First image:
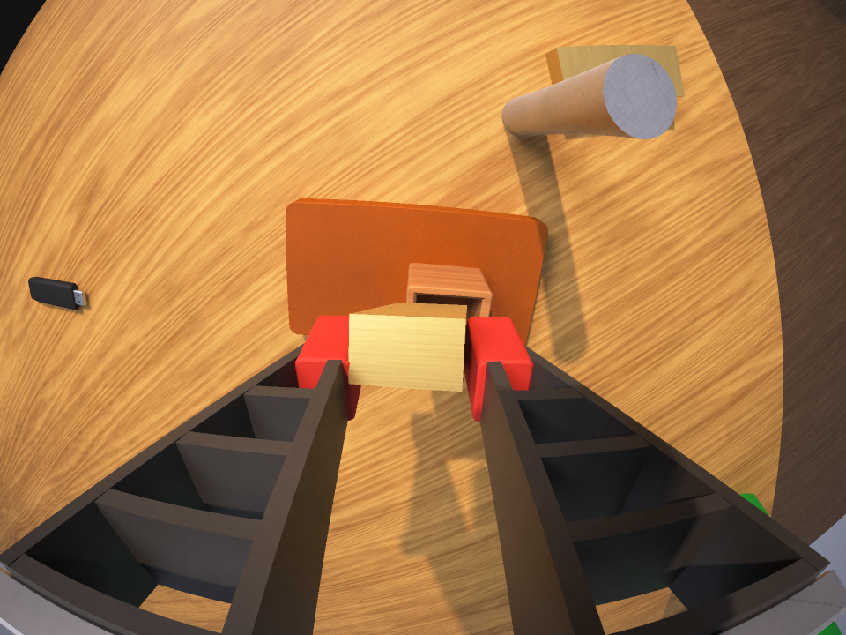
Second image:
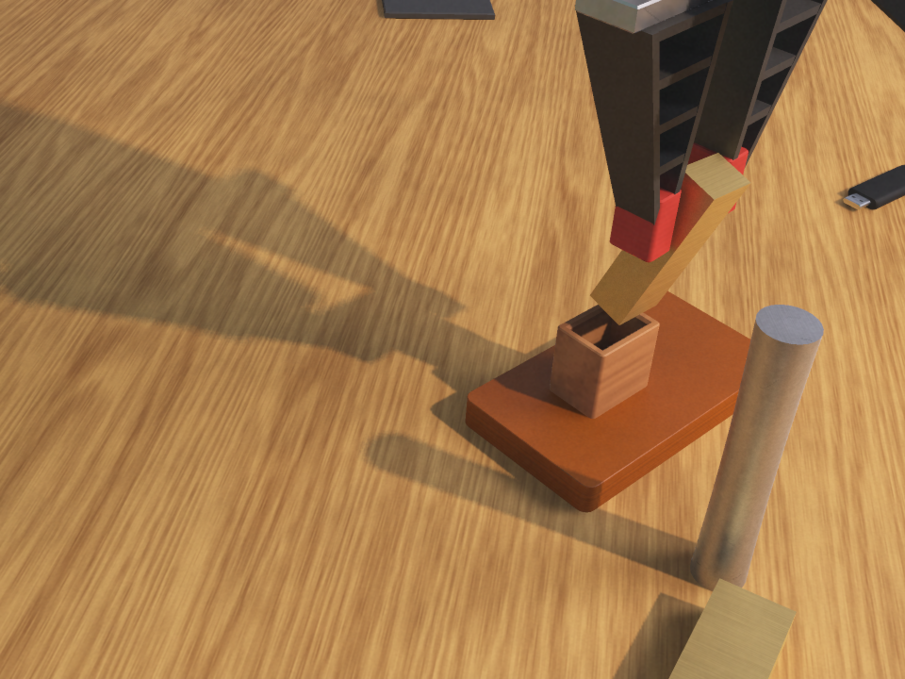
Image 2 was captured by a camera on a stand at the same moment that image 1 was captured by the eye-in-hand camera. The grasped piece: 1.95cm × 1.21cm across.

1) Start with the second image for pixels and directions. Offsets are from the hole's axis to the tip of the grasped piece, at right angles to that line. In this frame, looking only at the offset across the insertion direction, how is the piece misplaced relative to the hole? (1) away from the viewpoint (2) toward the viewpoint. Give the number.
1
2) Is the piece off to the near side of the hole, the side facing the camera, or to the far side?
far
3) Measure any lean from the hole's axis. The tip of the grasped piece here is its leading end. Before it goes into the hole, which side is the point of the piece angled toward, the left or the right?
It's angled toward the left.
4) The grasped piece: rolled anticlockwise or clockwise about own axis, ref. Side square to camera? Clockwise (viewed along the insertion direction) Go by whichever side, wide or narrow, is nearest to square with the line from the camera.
clockwise
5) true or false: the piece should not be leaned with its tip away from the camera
true
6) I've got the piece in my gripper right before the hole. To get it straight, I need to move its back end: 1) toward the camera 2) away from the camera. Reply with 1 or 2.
2
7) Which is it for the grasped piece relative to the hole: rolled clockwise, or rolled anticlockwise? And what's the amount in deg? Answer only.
anticlockwise, 4 degrees
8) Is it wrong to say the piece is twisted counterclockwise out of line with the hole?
No
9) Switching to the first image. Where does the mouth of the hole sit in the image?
(447, 316)
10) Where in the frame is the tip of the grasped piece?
(432, 324)
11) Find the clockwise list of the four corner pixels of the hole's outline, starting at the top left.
(416, 295), (482, 300), (476, 337), (413, 332)
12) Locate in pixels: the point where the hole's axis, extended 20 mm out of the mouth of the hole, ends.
(453, 349)
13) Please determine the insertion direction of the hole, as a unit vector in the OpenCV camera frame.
[-0.01, -0.42, 0.91]
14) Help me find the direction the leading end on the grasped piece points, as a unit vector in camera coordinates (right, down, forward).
[0.11, -0.08, 0.99]
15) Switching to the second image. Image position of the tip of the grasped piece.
(623, 300)
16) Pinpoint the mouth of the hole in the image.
(609, 324)
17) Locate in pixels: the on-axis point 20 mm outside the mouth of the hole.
(619, 266)
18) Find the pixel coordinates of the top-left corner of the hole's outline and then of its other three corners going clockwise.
(570, 327), (615, 302), (647, 321), (602, 347)
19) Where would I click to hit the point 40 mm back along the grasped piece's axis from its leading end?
(697, 200)
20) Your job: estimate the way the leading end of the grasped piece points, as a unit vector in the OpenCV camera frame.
[-0.40, 0.64, 0.66]
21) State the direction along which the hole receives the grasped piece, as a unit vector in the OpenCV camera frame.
[-0.06, 0.80, 0.60]
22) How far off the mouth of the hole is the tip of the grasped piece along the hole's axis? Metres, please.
0.0063 m
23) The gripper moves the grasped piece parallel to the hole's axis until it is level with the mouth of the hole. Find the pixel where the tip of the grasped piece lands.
(620, 318)
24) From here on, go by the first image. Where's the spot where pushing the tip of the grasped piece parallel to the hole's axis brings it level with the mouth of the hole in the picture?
(431, 315)
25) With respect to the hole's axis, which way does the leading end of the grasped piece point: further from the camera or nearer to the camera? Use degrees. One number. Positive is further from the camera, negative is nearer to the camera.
21
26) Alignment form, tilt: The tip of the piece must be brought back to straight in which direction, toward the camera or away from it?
The tip must be brought back 21° toward the camera.
